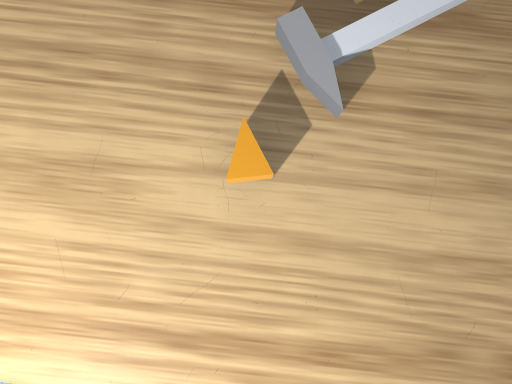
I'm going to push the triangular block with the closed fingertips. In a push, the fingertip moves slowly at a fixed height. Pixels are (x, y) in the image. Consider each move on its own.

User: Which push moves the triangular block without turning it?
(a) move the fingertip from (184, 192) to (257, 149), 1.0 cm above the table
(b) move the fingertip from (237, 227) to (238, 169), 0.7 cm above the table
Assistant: (a)
